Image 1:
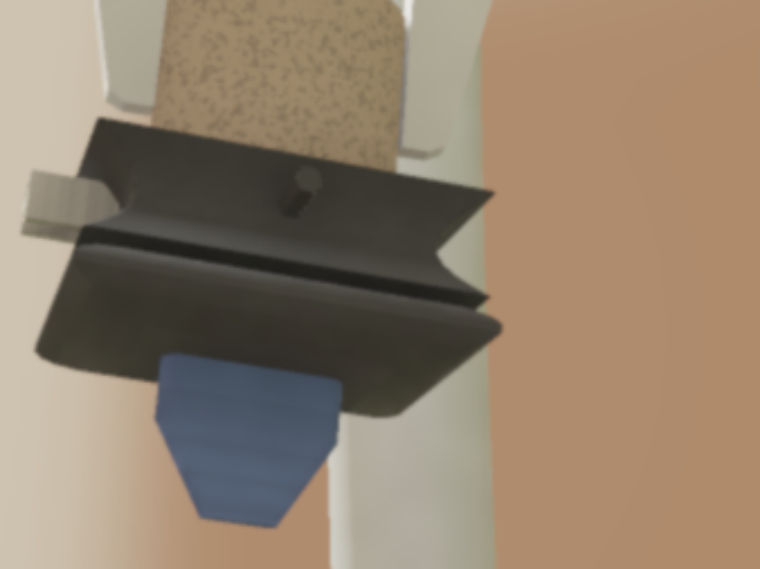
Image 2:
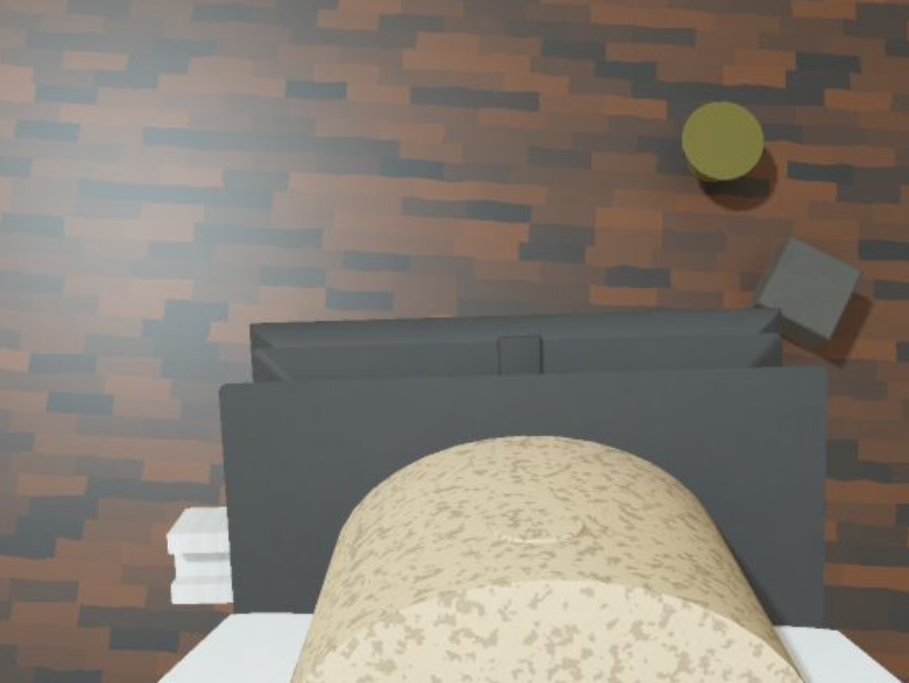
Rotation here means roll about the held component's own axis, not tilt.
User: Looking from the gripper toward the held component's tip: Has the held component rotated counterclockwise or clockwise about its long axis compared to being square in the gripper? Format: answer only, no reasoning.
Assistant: counterclockwise
